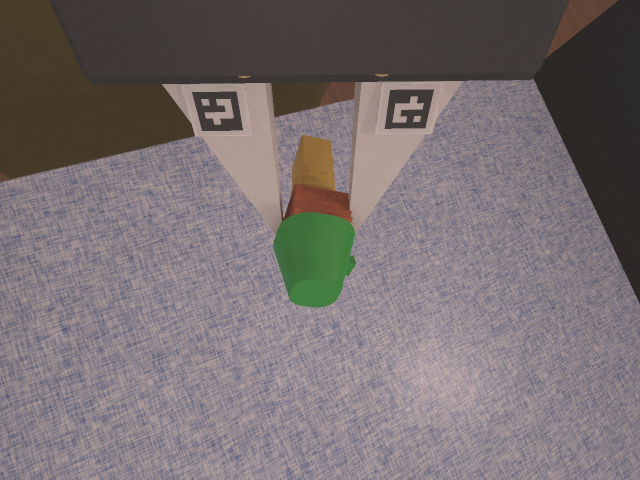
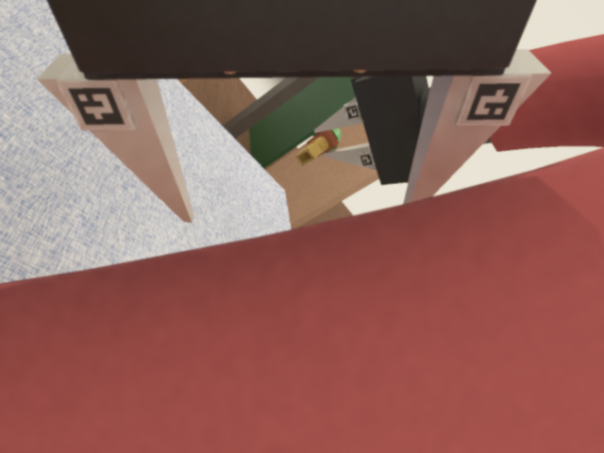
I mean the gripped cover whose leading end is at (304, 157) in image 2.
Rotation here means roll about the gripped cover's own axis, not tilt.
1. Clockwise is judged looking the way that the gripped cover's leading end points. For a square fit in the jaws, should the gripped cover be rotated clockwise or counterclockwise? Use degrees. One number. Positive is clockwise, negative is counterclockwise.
-16
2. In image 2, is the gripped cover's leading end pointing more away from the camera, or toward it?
toward
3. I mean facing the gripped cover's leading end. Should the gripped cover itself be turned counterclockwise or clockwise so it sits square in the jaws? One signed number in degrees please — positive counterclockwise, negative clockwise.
-16
